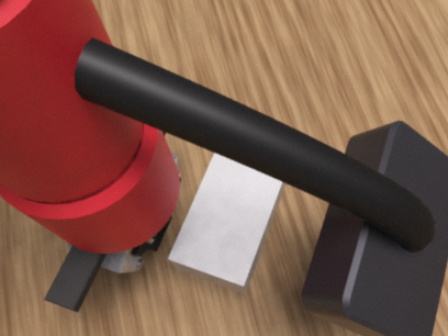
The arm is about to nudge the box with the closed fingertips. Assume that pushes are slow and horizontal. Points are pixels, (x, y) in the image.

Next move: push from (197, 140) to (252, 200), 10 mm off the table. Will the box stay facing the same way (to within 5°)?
No
